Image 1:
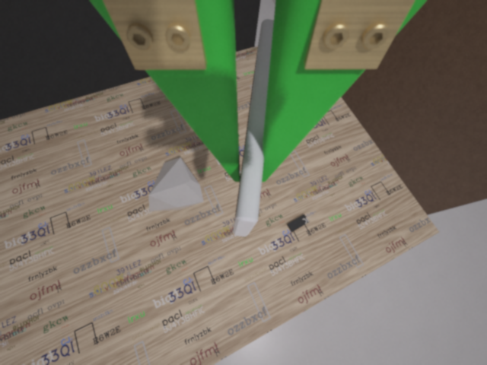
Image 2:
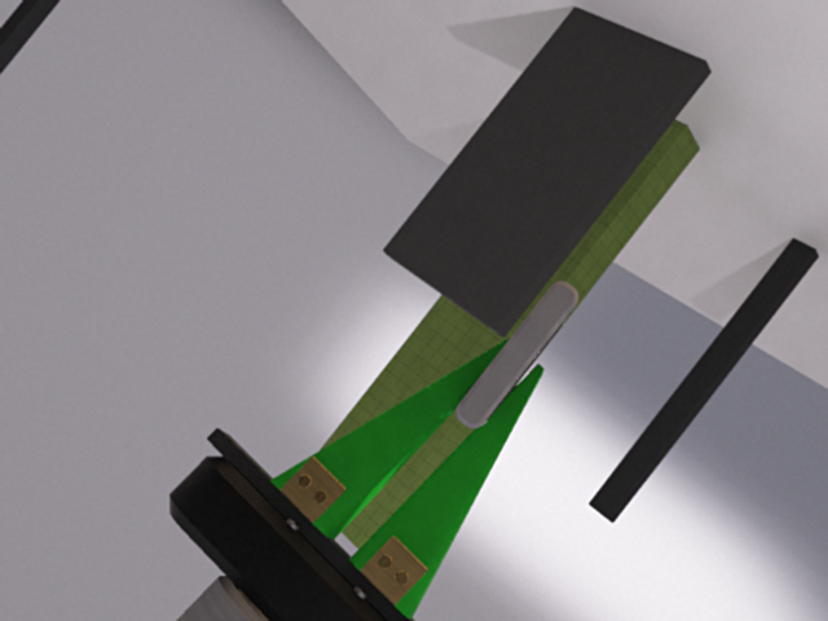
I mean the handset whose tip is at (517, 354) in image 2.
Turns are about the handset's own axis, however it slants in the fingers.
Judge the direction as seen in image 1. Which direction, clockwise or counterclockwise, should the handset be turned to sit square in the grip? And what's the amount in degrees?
Counterclockwise, 5°

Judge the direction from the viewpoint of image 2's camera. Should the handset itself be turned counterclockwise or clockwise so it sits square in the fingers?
Clockwise

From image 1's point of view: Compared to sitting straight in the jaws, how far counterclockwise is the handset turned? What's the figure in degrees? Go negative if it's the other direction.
-5

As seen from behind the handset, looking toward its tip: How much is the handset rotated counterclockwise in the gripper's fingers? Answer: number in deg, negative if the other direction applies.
-5
